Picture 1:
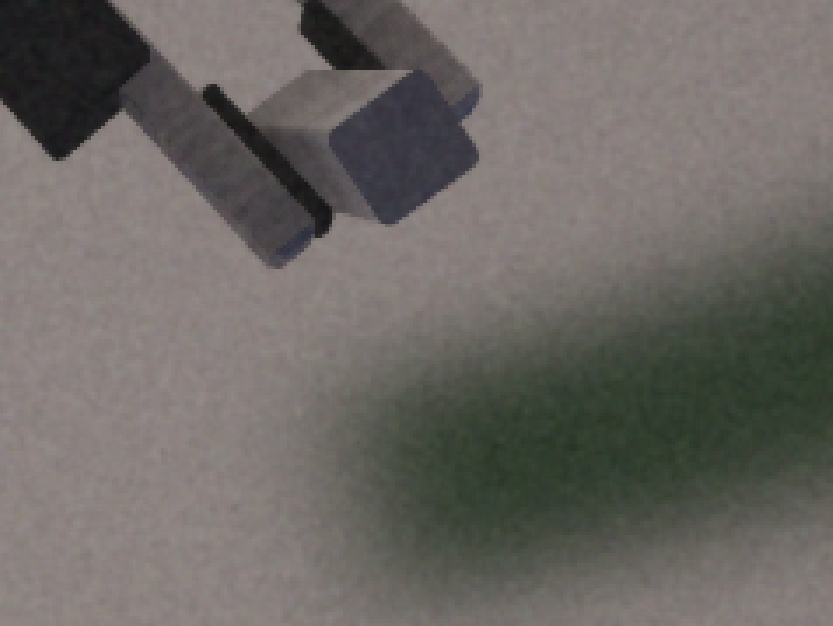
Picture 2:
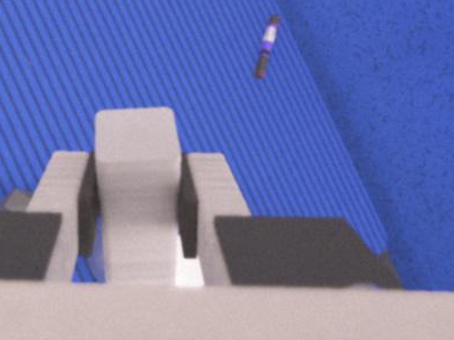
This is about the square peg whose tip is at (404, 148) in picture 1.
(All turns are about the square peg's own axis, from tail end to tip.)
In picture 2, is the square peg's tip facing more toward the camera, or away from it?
away
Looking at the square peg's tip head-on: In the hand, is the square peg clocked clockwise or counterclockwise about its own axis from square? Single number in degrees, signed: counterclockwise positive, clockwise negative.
-4
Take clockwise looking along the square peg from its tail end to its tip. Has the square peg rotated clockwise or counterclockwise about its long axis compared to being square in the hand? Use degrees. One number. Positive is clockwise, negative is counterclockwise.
-4
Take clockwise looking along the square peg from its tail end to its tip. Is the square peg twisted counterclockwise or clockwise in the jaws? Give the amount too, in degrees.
counterclockwise, 4°
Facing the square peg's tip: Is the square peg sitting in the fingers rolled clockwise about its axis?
yes
